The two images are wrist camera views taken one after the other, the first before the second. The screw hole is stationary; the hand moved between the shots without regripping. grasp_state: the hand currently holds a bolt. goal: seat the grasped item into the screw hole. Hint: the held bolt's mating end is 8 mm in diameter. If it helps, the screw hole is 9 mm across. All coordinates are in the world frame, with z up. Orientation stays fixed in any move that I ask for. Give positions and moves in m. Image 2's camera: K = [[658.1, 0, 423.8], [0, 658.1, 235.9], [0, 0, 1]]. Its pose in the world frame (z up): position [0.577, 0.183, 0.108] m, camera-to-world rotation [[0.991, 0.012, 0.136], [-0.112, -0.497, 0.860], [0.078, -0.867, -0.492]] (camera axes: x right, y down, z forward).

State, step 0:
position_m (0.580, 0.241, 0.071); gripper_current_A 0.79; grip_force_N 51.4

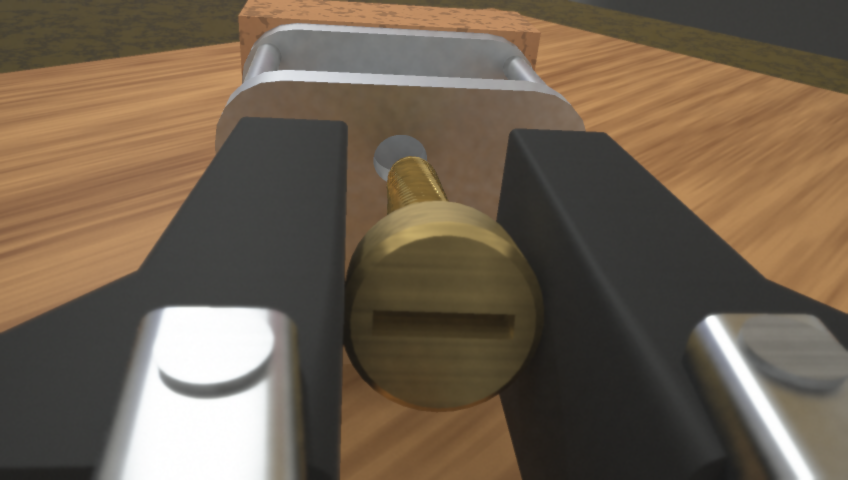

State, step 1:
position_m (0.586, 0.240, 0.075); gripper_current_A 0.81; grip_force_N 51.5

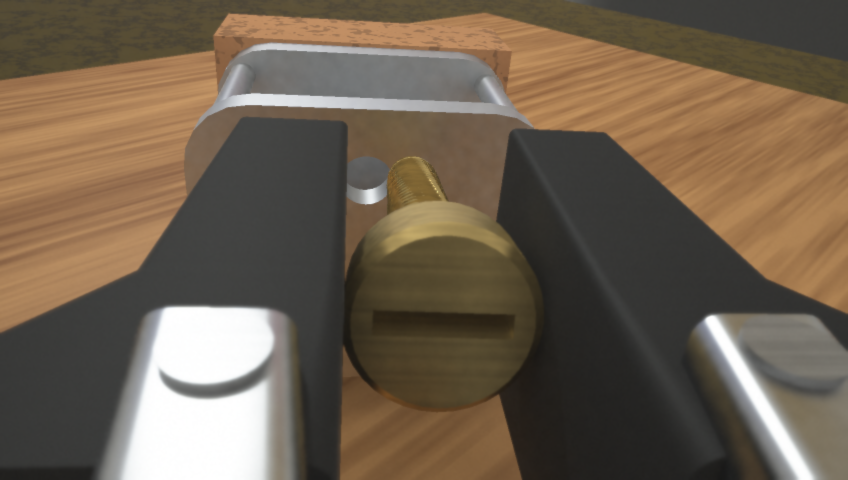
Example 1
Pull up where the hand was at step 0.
(0.580, 0.241, 0.071)
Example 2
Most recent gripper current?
0.81 A
